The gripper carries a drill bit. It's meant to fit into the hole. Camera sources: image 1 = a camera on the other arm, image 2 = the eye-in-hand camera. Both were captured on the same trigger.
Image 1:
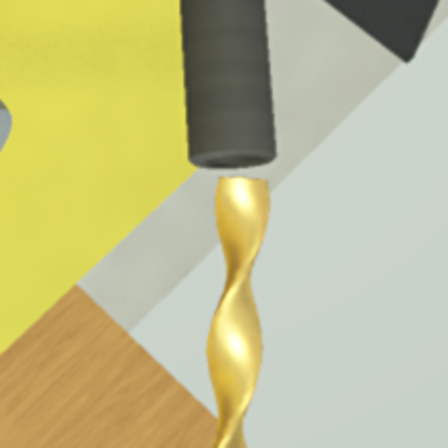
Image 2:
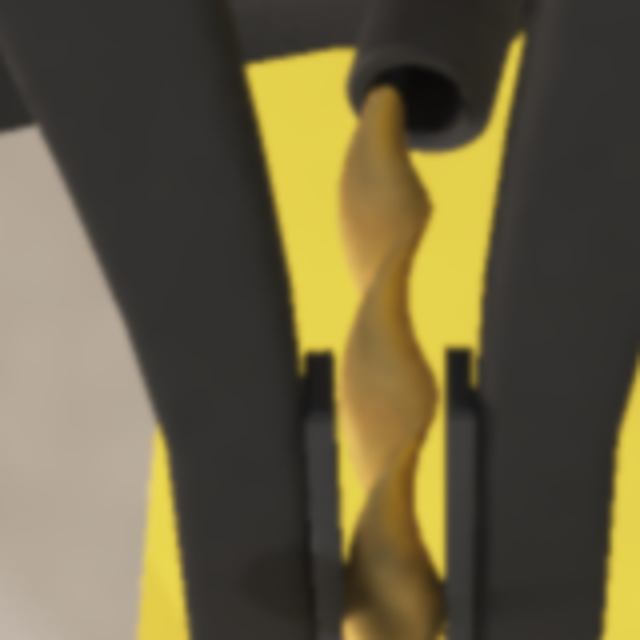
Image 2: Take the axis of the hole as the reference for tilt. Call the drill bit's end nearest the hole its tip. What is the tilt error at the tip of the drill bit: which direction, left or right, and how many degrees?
Left, 13°

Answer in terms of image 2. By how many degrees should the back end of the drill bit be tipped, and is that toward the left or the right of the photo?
13°, toward the left.

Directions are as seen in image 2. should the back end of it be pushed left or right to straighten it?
left

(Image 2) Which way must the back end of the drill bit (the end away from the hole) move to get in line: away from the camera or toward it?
Away from the camera

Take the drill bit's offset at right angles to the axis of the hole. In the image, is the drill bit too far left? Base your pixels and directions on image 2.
Yes
